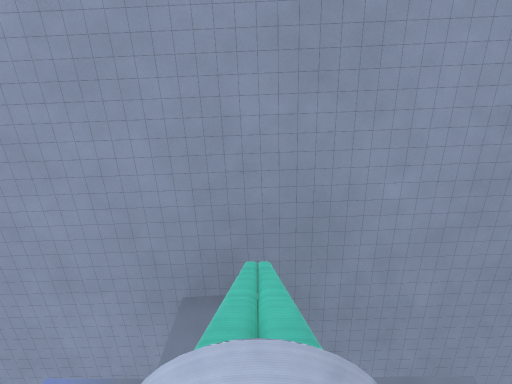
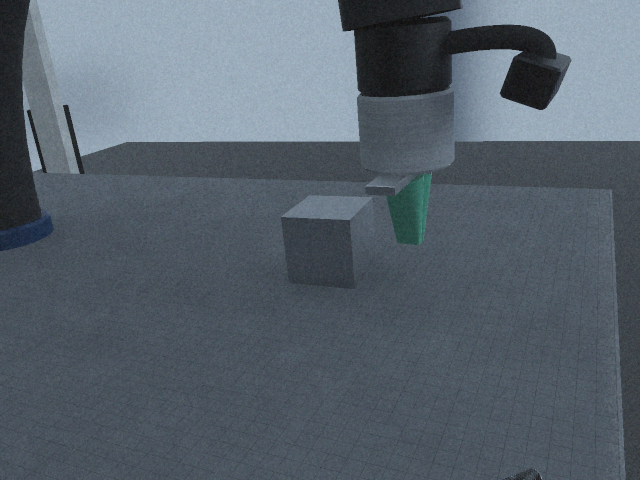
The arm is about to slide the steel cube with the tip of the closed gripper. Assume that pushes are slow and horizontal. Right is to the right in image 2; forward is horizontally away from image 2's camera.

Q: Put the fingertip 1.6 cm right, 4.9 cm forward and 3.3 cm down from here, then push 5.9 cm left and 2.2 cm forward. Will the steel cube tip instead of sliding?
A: No.
